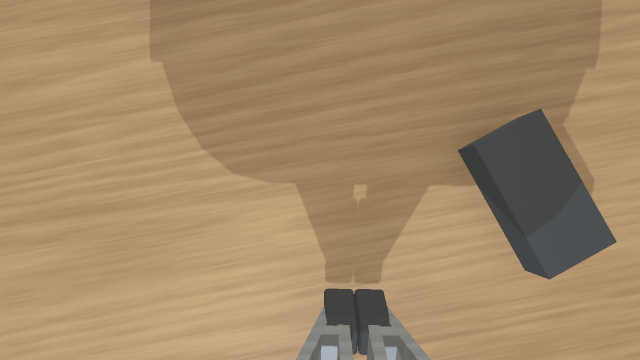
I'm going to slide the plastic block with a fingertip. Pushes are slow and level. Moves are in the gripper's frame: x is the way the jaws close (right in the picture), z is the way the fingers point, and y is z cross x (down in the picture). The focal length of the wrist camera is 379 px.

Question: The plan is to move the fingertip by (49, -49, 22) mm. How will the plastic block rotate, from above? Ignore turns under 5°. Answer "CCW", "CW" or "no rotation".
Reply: CW

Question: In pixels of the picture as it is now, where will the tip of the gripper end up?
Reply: (530, 109)

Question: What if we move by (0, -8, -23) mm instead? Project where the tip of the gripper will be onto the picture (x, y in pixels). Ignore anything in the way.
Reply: (363, 342)

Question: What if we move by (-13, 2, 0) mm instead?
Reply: (304, 303)

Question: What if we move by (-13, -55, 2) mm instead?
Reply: (306, 94)
